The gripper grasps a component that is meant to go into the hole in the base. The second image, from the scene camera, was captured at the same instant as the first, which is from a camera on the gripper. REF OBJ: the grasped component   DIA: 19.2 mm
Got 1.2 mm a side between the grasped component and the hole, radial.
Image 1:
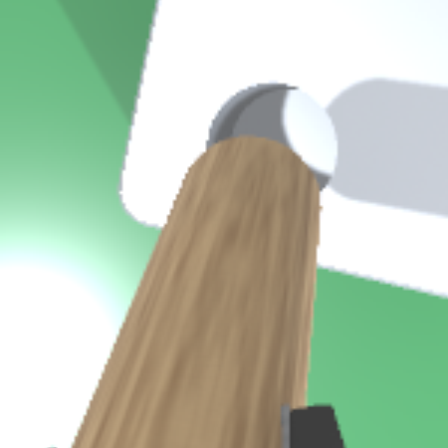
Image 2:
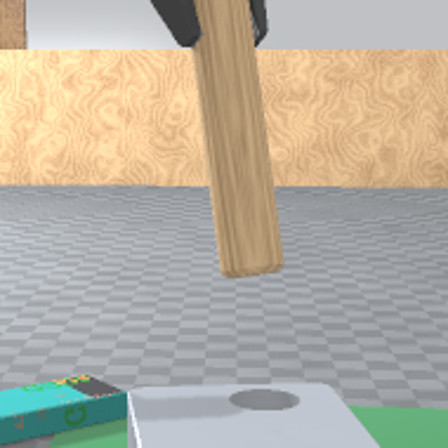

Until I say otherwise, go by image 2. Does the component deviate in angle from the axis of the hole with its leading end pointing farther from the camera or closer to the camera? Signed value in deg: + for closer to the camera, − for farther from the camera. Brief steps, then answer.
If it were straight, the component would be seen about 79° from end-on
It's seen about 92° from end-on
Its rear end leans 92 - 79 = 13° farther from the camera, so its leading end points closer to the camera
Answer: +13
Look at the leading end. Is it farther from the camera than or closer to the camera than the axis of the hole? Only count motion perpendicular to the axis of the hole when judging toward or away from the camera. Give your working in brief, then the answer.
Leading end at (253, 275), hole at (264, 399)
Gap along the axis ≈ 37.1 mm
Pushed straight in, it lands at (251, 394)
Its miss has a component of 5.3 px farther from the camera
Scale that way ≈ 0.98 px/mm
Offset = 5.3 / 0.98 = 5.4 mm
Answer: farther
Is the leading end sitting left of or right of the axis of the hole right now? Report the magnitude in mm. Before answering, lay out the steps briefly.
Leading end at (253, 275), hole at (264, 399)
Gap along the axis ≈ 37.1 mm
Pushed straight in, it lands at (251, 394)
Its miss has a component of 13.3 px left
Scale that way ≈ 3.31 px/mm
Offset = 13.3 / 3.31 = 4.0 mm
Answer: 4.0 mm left
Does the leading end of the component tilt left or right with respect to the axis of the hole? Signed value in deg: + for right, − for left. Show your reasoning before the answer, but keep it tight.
Leading end at (253, 275)
50 mm back along its center line: (231, 110)
If it were straight, that would be at (256, 105)
The difference has a component of 25.6 px left
At about 3.4 px/mm, that's 25.6 / 3.4 = 7.5 mm
Its rear end leans asin(7.5 / 50) = 9° that way, so its leading end points right
Answer: +9
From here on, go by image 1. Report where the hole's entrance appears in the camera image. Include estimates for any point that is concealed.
(271, 149)
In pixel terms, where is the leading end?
(251, 201)
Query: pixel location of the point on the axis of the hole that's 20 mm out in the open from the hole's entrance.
(255, 150)
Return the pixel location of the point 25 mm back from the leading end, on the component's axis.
(234, 270)
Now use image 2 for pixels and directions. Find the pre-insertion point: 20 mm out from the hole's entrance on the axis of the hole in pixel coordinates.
(265, 335)
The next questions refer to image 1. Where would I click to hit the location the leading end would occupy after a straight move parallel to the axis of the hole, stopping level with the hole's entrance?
(280, 189)
